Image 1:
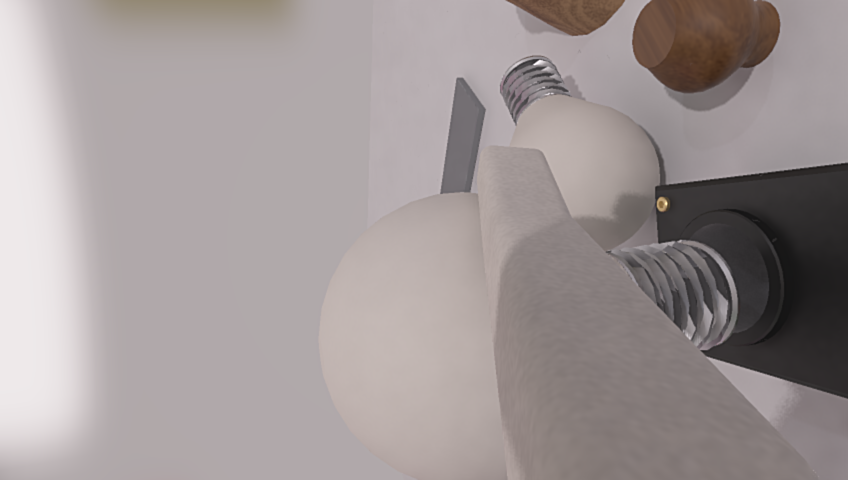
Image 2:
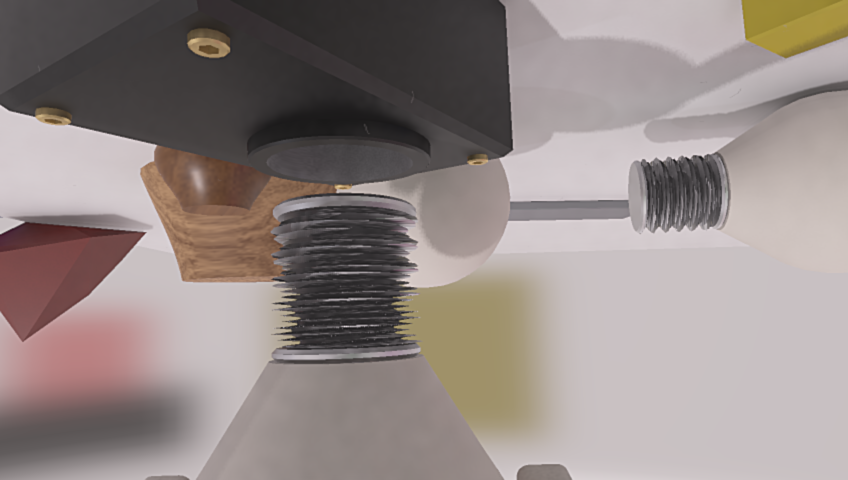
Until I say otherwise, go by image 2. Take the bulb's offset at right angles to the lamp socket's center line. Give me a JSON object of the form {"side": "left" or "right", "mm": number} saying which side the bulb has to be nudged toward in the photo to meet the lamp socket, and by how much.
{"side": "left", "mm": 0.7}

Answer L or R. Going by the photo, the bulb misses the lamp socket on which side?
R

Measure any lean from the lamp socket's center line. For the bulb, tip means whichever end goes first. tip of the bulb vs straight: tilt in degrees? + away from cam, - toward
+2°

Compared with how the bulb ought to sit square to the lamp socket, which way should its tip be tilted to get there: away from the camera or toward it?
Toward it

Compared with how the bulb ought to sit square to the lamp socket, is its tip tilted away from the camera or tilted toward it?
Away from the camera

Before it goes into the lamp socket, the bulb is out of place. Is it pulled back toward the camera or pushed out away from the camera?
Pulled back

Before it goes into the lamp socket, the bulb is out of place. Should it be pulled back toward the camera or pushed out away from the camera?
Pushed out
